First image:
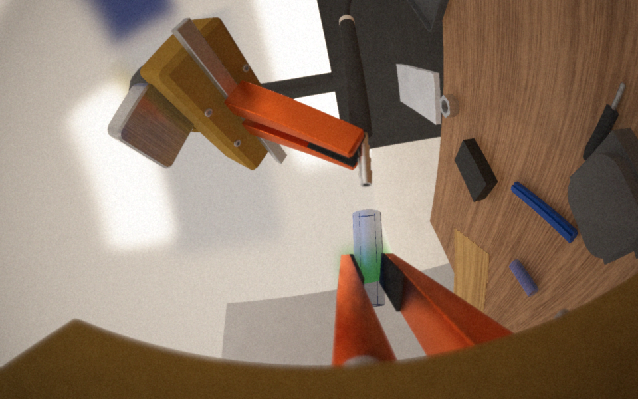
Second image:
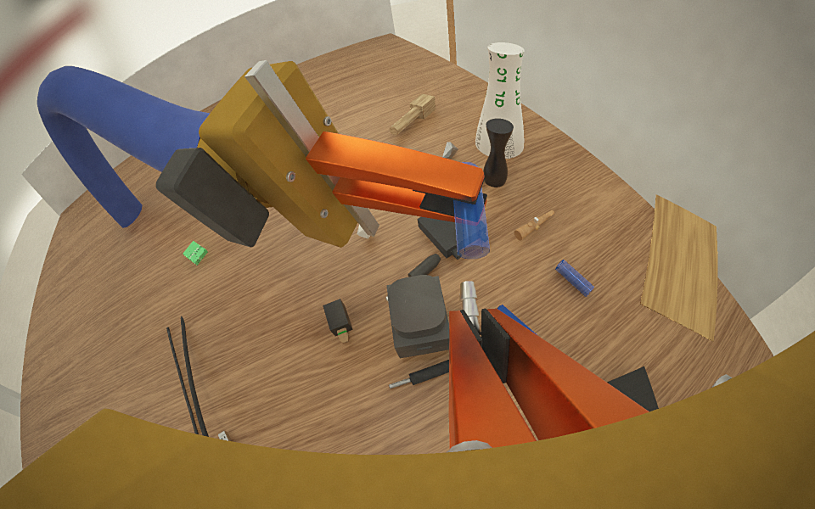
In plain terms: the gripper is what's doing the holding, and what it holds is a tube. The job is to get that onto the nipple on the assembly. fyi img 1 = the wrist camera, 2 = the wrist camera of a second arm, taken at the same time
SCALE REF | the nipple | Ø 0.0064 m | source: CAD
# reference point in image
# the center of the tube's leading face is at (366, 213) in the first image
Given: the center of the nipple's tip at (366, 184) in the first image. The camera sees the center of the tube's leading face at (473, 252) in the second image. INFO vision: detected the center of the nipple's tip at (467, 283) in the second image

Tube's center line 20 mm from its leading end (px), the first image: (368, 259)
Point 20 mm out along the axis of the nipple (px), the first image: (369, 230)
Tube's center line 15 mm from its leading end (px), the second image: (470, 218)
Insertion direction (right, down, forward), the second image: [0.03, 0.91, -0.42]
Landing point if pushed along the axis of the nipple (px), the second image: (477, 282)
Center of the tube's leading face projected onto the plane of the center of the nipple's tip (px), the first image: (364, 188)
